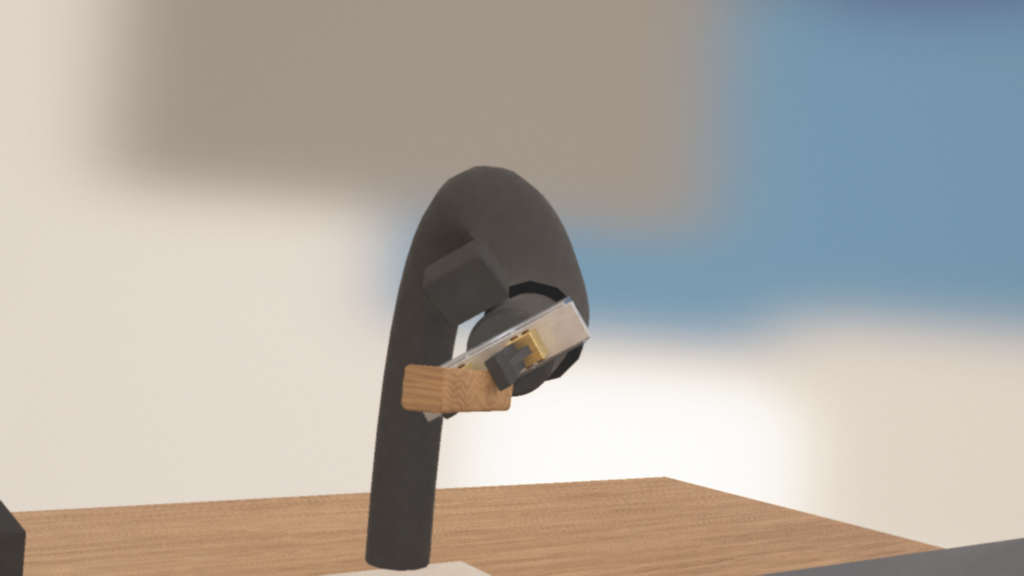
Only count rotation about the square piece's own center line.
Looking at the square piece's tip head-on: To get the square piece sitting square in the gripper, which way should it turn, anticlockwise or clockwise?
Anticlockwise

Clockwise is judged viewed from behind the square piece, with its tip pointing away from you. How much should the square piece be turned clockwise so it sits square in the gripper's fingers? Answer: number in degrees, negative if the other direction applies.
32
